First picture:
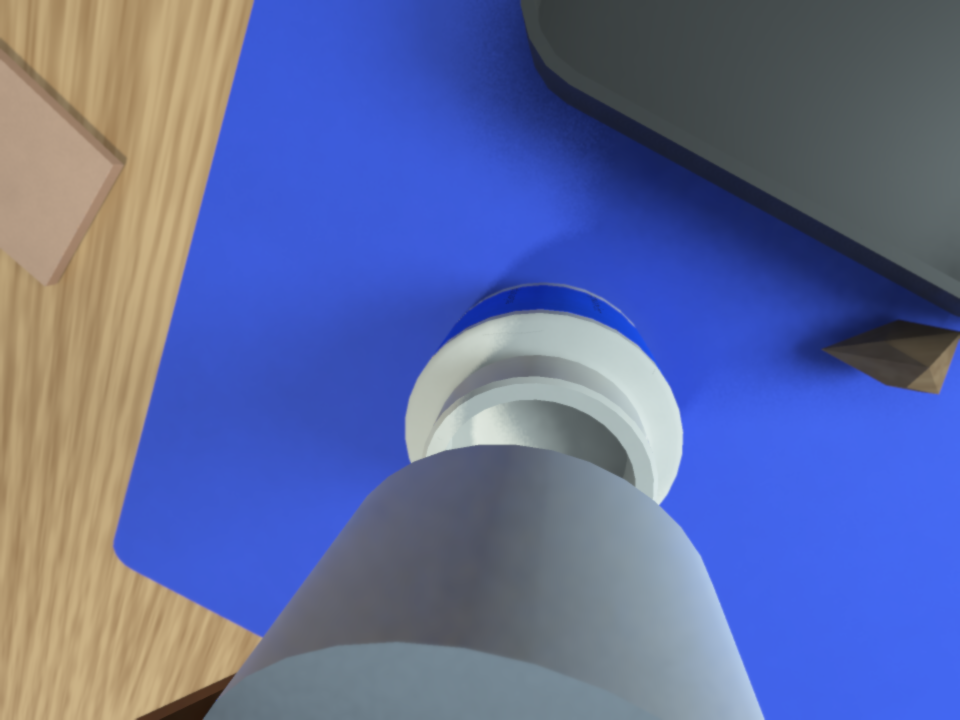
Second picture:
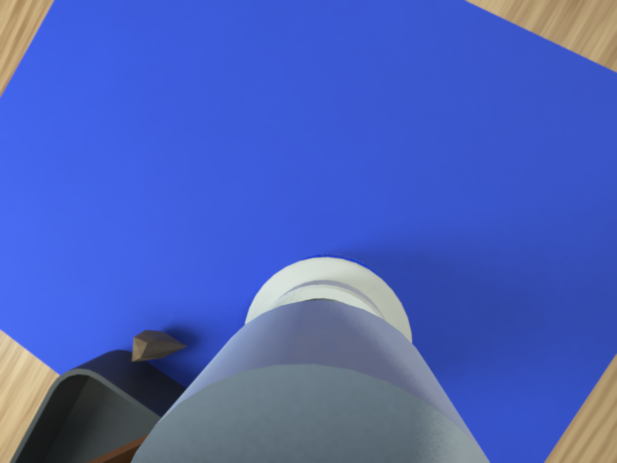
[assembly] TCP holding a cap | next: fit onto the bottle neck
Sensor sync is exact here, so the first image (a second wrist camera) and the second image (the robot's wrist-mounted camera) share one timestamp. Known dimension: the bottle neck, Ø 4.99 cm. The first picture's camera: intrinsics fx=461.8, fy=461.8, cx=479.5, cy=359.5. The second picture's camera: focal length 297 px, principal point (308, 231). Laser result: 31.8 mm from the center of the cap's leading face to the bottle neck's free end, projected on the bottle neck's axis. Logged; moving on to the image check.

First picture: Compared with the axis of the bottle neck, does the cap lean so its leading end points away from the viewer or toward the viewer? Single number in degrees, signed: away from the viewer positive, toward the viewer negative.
4

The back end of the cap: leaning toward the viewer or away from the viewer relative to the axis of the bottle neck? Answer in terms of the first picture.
toward

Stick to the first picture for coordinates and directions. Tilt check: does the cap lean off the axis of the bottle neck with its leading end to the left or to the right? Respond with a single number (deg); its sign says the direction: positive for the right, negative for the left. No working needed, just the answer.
2

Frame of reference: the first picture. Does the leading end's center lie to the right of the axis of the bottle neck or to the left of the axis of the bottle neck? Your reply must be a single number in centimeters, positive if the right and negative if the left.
-0.17

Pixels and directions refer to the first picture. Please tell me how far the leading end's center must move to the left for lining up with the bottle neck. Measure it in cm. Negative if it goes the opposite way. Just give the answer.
-0.17

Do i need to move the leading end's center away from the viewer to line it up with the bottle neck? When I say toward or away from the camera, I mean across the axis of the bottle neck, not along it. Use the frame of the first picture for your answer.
yes
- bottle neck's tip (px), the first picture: (534, 487)
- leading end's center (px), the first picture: (513, 613)
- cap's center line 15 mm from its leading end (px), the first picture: (498, 717)
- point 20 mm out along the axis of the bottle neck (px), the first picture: (529, 559)
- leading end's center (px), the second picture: (319, 417)
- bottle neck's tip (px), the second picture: (322, 358)
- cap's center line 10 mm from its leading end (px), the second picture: (317, 450)
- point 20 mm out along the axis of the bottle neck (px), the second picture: (316, 387)
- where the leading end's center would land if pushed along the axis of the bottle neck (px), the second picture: (327, 361)
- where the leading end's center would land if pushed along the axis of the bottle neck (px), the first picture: (526, 483)
